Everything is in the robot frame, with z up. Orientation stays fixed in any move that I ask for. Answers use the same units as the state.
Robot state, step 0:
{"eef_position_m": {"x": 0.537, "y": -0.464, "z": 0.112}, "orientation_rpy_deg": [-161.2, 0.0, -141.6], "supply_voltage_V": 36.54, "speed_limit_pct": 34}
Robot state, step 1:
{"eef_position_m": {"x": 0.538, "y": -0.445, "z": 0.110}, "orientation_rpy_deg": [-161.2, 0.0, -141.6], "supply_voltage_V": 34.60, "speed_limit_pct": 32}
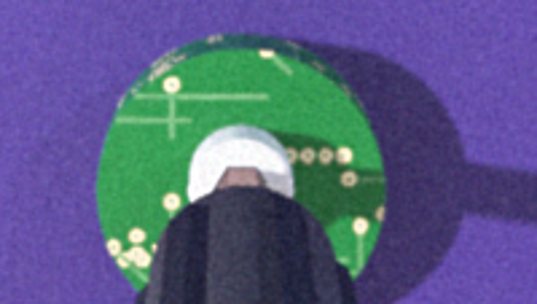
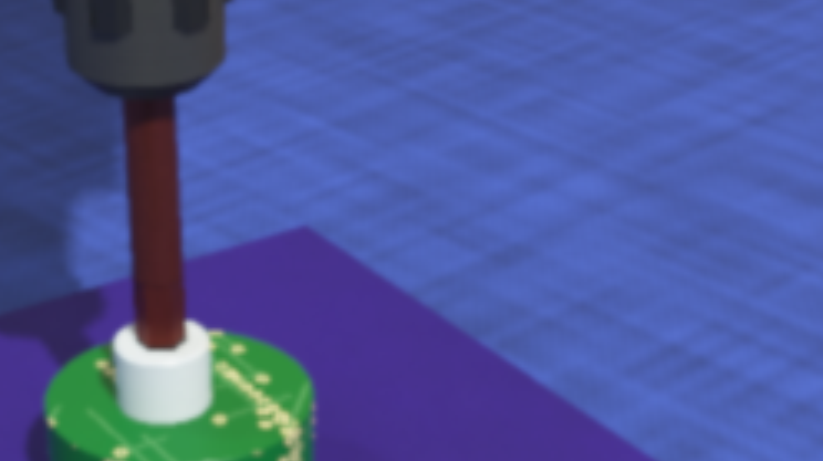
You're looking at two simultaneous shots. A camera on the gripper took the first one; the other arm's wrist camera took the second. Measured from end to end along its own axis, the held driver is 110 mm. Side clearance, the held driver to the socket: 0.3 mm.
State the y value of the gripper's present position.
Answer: -0.445 m
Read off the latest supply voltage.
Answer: 34.60 V
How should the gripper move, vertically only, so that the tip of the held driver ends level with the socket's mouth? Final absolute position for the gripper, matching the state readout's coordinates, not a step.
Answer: {"x": 0.538, "y": -0.445, "z": 0.110}
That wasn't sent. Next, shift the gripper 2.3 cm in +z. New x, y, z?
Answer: {"x": 0.538, "y": -0.445, "z": 0.133}
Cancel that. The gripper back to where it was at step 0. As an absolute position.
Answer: {"x": 0.537, "y": -0.464, "z": 0.112}
